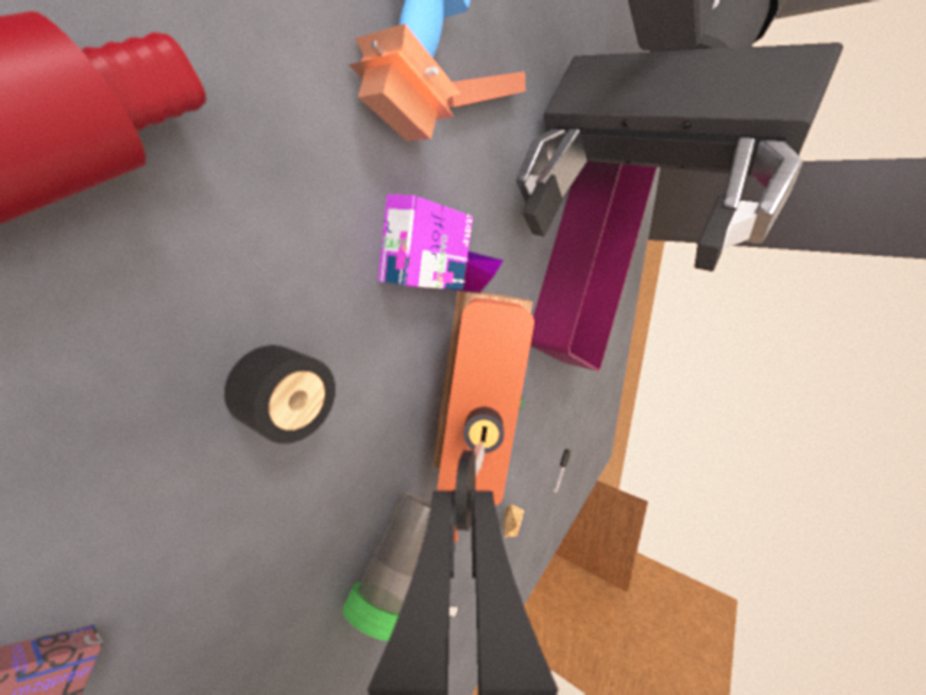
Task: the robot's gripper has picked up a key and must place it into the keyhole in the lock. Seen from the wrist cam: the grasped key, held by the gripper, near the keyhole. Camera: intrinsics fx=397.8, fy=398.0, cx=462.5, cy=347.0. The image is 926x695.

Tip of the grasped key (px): [481, 450]
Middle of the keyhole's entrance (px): [483, 434]
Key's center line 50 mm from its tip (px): [463, 495]
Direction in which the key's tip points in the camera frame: [0.16, -0.03, 0.99]
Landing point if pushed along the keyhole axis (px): [481, 431]

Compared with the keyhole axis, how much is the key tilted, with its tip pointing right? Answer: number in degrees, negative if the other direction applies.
6

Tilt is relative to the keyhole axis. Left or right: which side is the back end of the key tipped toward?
Left

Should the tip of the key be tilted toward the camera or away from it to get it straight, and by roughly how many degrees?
Toward the camera, 8°

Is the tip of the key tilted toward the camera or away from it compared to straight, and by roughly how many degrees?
Away from the camera, 8°

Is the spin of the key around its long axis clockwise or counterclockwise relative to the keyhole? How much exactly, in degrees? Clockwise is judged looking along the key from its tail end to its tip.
Counterclockwise, 8°

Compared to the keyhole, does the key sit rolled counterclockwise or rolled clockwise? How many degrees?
Counterclockwise, 8°

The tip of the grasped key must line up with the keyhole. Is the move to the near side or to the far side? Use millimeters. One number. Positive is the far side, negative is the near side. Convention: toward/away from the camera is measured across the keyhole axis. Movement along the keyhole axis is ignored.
1.4

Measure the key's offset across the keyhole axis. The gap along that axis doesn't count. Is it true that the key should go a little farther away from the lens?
Yes
